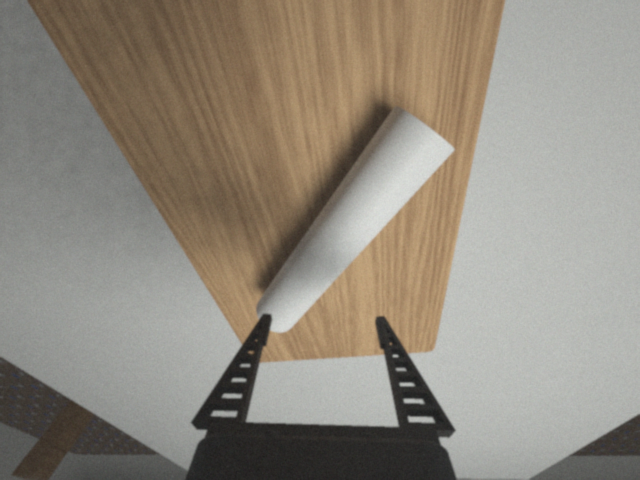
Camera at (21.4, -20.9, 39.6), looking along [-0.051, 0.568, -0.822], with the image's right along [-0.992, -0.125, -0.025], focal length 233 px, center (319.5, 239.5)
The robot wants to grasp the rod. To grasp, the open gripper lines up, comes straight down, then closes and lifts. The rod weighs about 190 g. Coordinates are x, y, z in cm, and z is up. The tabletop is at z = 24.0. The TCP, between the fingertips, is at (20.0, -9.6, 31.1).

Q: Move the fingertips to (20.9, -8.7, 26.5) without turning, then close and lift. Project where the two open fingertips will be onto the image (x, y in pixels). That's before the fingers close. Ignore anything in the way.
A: (270, 272) and (349, 274)

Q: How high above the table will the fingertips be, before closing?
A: 2.5 cm

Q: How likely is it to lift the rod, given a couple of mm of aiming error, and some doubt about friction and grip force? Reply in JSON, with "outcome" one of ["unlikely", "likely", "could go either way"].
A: {"outcome": "unlikely"}
